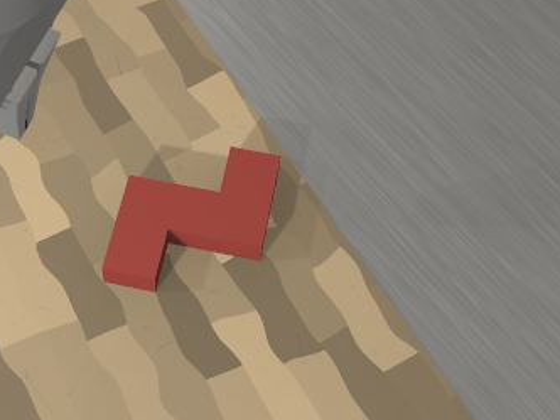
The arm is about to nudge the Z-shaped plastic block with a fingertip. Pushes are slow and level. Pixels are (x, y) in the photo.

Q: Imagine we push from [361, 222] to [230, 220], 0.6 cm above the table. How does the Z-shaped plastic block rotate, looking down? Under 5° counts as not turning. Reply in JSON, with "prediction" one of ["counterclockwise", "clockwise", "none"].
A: {"prediction": "none"}
